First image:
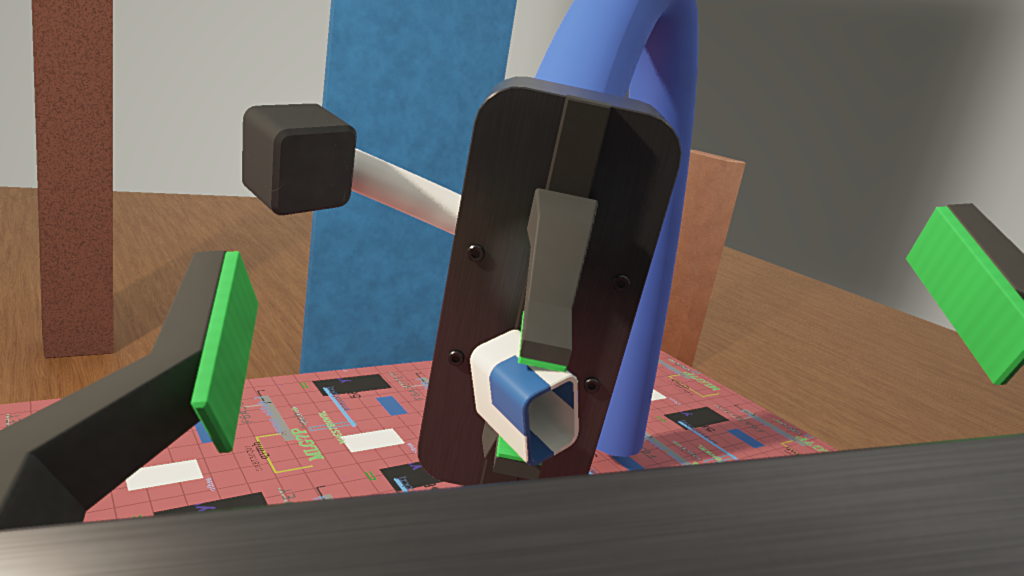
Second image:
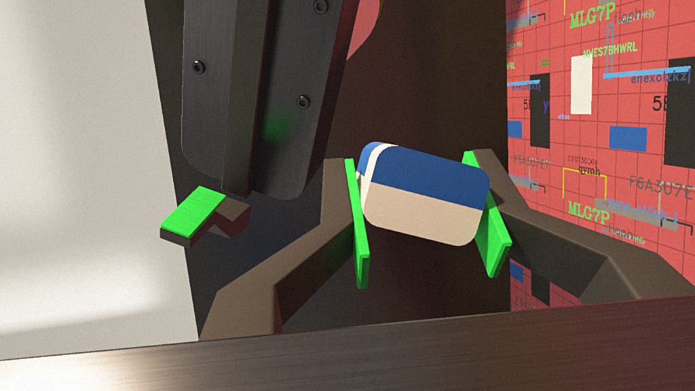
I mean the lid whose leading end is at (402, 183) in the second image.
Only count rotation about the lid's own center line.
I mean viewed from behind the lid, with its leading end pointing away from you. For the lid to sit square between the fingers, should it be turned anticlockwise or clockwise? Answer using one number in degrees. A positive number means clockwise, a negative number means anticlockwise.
-18
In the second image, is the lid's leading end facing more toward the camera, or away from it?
Away
